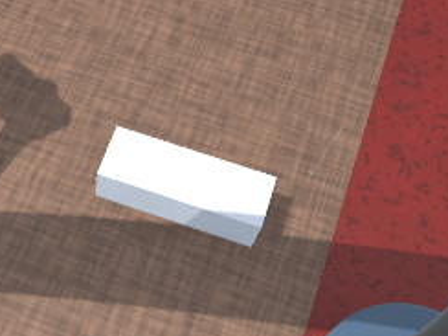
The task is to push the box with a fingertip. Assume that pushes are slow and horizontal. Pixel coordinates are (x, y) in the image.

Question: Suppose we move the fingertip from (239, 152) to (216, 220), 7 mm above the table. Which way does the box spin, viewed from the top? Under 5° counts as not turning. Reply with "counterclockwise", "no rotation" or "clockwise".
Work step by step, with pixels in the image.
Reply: In the image, it goes mostly down.
The center of mass is at (183, 186).
The push's line passes right of the center of mass.
Pushing down, right of the center of mass, turns it clockwise.
Answer: clockwise
